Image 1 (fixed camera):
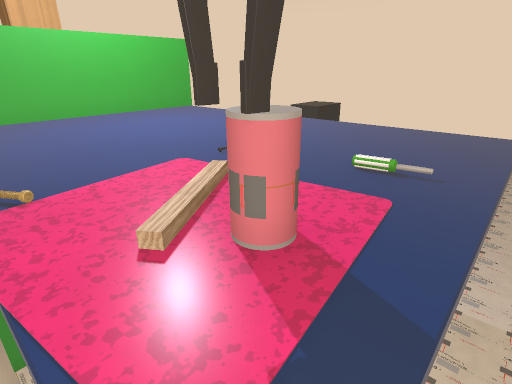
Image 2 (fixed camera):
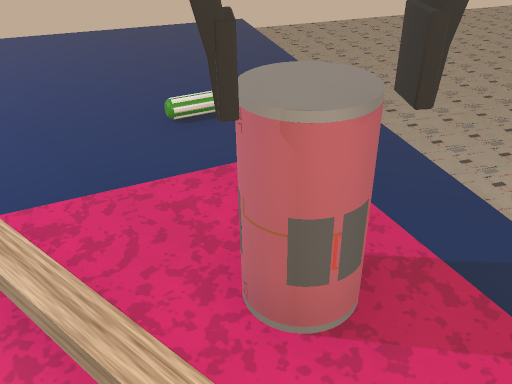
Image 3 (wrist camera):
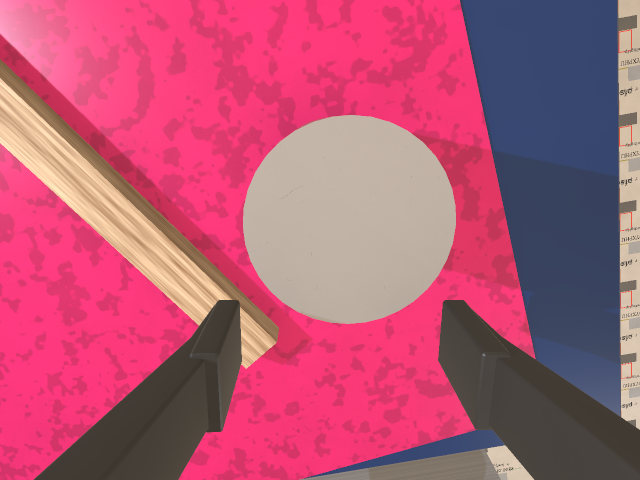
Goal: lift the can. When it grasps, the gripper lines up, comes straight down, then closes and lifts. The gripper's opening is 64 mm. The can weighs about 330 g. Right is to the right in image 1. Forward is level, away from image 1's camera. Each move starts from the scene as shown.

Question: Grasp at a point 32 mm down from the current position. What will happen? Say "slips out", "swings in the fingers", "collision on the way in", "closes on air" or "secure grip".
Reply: slips out

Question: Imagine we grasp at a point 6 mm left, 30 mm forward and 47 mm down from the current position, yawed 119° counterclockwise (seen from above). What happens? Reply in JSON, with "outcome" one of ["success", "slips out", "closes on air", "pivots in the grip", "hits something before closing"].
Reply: {"outcome": "slips out"}

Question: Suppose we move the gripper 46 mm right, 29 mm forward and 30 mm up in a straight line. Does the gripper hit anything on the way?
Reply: No

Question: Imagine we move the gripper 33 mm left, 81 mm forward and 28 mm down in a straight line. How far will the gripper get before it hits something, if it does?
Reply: About 10 mm

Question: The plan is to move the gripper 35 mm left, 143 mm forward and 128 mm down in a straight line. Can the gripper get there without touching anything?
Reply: No.
